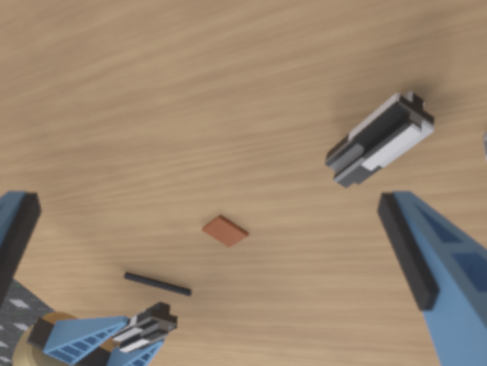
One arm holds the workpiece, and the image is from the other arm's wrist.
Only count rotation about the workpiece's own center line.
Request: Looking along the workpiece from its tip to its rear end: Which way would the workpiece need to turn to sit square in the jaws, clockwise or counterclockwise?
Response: Clockwise
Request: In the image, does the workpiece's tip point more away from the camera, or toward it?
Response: Toward
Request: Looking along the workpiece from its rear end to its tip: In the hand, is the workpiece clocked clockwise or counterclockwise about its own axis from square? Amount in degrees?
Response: 12° clockwise
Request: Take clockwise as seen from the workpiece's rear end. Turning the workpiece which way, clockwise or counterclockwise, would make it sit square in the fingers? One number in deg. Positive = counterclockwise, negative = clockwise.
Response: 12
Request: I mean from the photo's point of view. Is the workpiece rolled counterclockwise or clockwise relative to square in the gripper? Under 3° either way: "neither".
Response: Counterclockwise
